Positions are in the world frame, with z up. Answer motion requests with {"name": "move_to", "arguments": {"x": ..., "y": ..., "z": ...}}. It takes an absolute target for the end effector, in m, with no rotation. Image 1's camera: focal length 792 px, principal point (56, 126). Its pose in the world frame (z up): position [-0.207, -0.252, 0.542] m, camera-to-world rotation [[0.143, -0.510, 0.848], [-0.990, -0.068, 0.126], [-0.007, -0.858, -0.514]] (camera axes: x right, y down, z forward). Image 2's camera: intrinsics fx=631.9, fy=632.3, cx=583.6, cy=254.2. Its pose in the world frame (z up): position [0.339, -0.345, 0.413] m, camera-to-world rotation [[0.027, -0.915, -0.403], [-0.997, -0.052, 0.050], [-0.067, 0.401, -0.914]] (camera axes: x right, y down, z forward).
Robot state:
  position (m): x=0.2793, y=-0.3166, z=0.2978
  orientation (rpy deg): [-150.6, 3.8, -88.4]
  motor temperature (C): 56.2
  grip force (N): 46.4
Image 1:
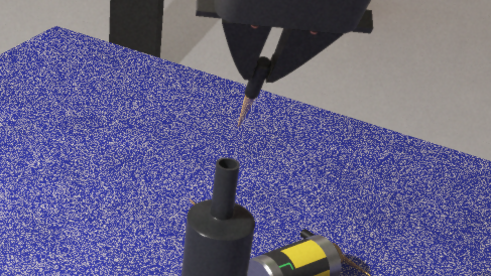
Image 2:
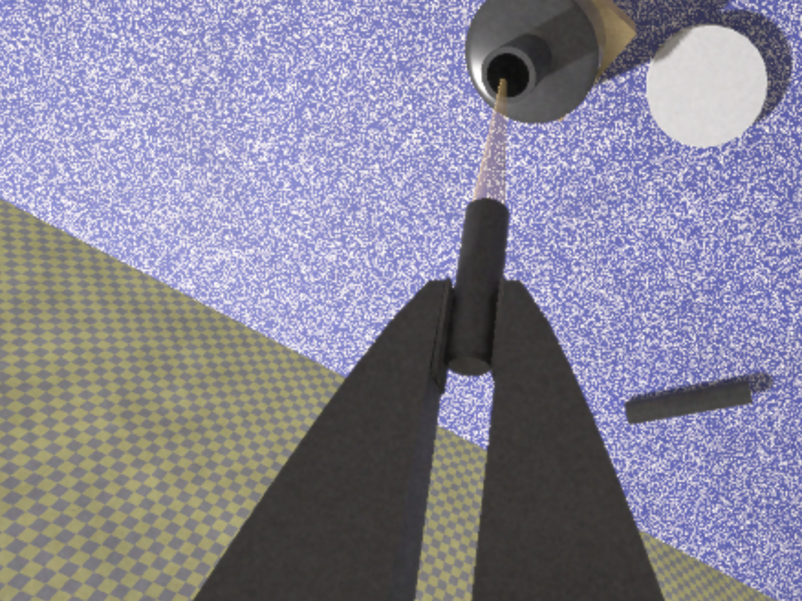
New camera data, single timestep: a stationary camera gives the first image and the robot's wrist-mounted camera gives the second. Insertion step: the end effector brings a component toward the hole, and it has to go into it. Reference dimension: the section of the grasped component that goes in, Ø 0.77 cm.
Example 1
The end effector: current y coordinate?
-0.3166 m
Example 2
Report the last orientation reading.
[-150.6, 3.8, -88.4]
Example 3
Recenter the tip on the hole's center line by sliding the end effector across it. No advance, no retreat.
{"name": "move_to", "arguments": {"x": 0.2762, "y": -0.3120, "z": 0.2978}}
